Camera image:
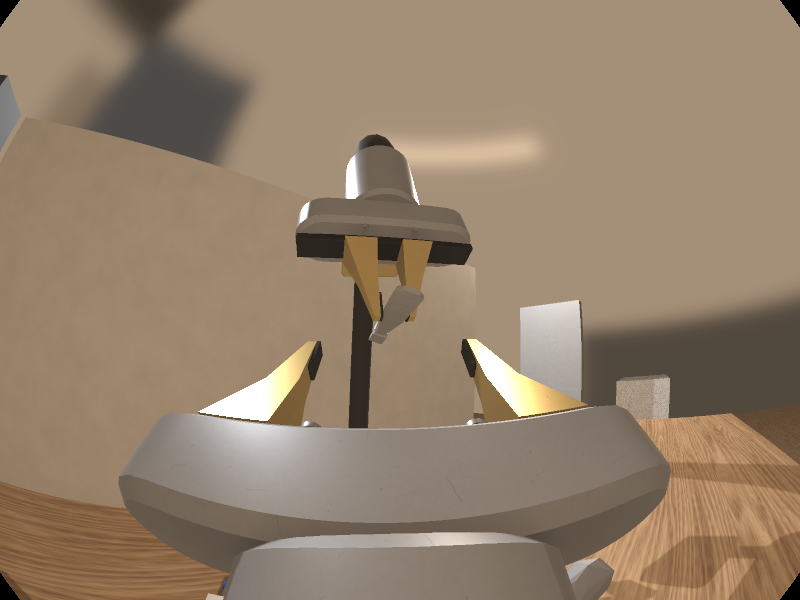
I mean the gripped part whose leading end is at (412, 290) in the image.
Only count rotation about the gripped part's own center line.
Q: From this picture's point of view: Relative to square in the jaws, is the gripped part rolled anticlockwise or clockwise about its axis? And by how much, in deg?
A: 19.7° clockwise
